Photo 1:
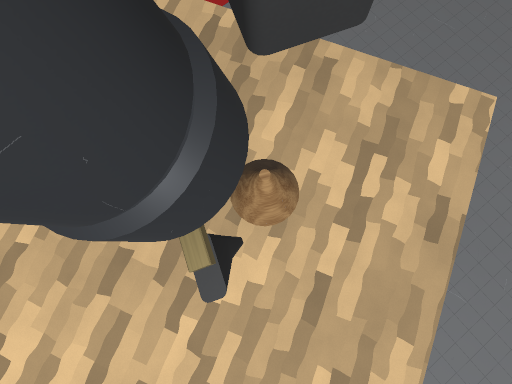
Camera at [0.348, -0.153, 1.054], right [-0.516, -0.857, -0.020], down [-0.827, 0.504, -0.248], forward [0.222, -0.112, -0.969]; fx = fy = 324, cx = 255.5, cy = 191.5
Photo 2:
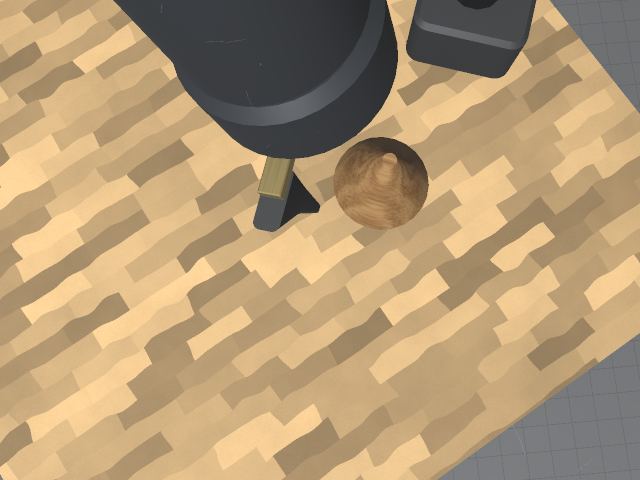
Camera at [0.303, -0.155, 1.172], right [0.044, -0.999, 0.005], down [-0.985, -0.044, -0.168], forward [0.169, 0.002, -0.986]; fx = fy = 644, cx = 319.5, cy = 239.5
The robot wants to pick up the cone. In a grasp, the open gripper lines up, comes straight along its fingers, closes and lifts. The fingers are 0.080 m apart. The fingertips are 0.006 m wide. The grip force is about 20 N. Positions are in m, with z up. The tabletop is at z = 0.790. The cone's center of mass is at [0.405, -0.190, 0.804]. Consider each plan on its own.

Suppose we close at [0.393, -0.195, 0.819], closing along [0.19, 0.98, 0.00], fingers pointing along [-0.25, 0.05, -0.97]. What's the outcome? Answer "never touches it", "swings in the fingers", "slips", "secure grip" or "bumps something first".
slips

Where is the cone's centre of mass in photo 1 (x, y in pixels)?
[264, 187]

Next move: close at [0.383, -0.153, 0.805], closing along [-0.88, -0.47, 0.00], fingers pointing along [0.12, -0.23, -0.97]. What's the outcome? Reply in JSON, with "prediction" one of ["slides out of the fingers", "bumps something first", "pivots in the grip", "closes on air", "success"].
{"prediction": "closes on air"}
